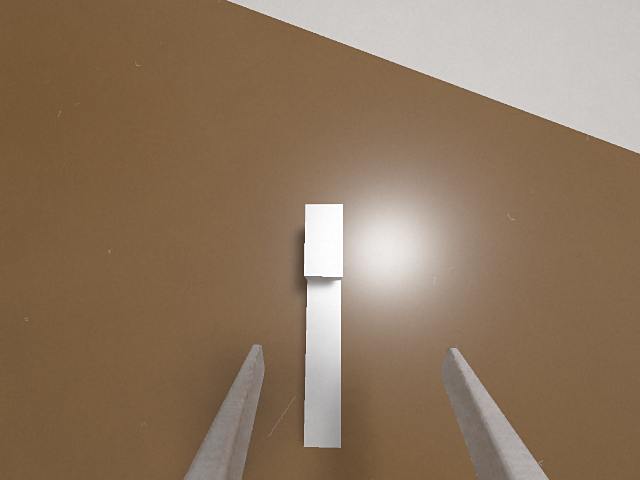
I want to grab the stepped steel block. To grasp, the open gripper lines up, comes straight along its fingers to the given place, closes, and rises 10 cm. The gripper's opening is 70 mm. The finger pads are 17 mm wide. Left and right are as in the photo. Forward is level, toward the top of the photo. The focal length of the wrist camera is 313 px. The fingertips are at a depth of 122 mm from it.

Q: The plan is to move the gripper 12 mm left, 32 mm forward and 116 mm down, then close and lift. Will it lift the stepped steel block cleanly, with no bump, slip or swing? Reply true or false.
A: true
